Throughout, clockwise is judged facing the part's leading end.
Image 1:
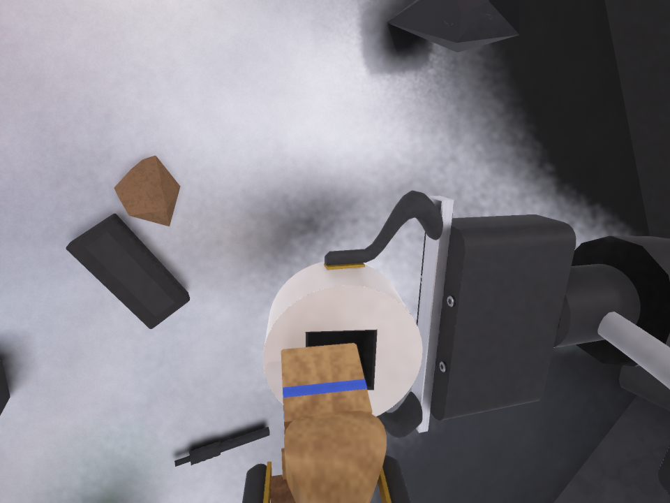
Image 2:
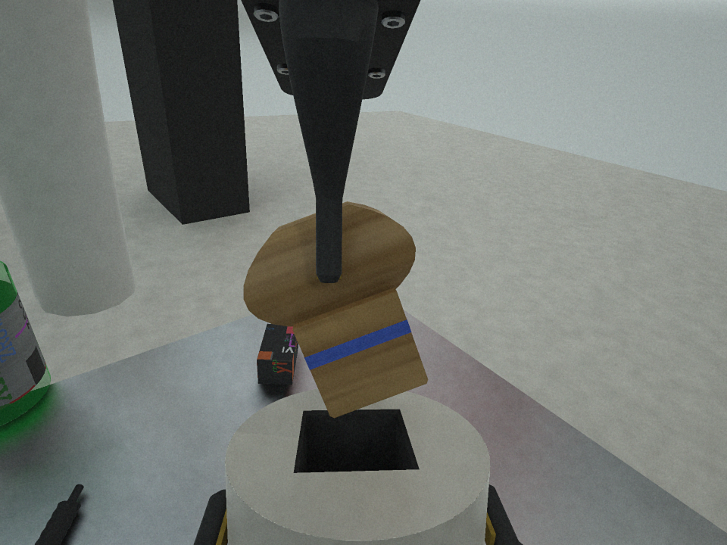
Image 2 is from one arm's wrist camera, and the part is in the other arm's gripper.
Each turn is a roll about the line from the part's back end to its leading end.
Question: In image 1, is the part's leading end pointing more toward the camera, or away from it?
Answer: away

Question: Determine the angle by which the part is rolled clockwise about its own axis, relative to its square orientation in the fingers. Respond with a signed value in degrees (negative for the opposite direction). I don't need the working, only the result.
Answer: -1
